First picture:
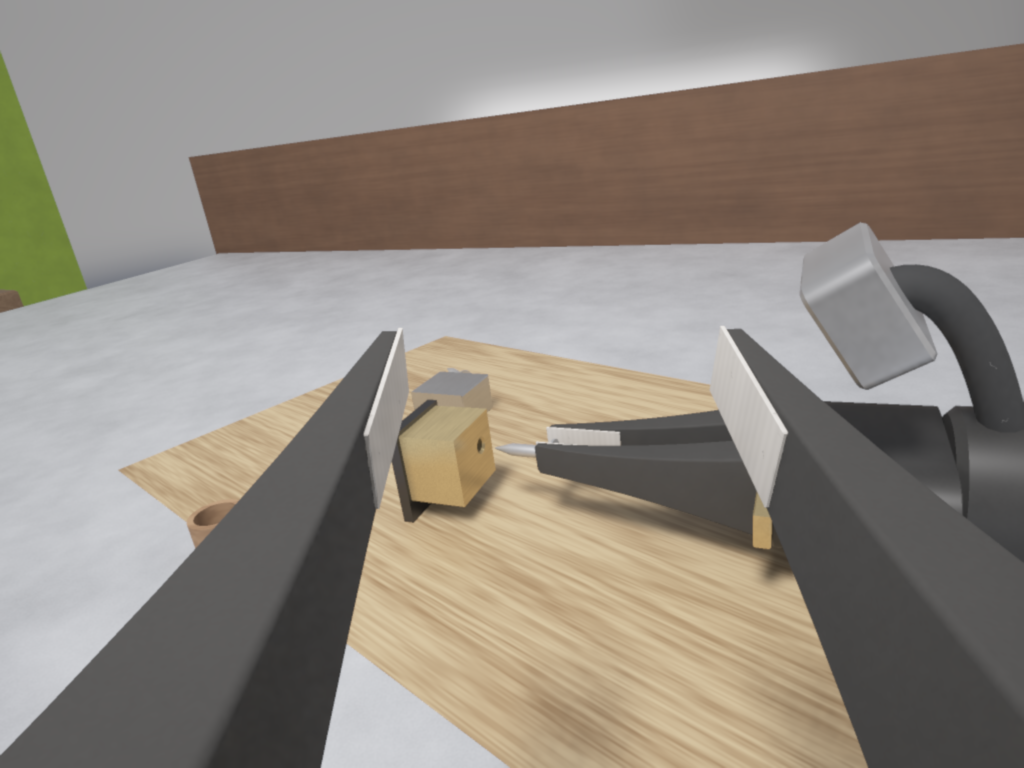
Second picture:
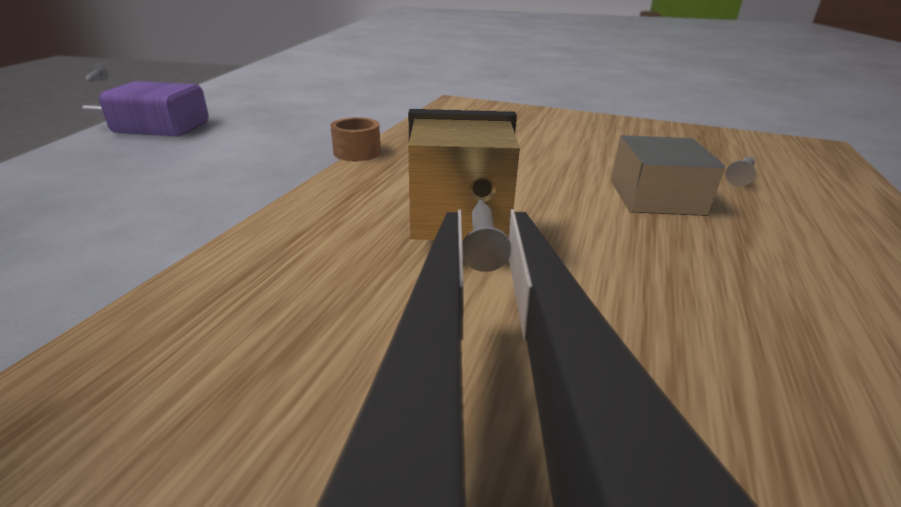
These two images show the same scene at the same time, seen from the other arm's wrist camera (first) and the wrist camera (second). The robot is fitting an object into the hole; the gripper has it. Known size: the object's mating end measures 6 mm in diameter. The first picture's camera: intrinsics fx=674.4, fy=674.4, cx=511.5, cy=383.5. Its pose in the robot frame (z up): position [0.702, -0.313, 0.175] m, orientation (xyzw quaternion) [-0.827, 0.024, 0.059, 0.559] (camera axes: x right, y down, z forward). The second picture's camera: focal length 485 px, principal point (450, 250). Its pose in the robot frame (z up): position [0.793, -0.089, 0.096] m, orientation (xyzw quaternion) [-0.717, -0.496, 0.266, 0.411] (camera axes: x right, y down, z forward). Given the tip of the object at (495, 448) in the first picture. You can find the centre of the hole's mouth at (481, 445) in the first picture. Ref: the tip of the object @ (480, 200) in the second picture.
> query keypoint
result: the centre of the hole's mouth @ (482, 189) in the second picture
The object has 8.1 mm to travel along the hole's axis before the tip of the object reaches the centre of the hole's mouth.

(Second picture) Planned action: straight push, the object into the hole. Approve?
Not yet. Move the object 1.1 mm right. Then push it straight in.
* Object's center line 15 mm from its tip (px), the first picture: (524, 450)
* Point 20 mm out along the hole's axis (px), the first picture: (519, 448)
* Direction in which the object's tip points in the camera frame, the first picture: [-0.91, -0.04, 0.41]
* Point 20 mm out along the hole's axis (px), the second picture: (486, 217)
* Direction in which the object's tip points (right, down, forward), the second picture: [0.00, -0.52, 0.86]
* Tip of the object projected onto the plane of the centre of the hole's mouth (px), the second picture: (479, 190)
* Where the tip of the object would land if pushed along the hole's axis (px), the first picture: (480, 446)
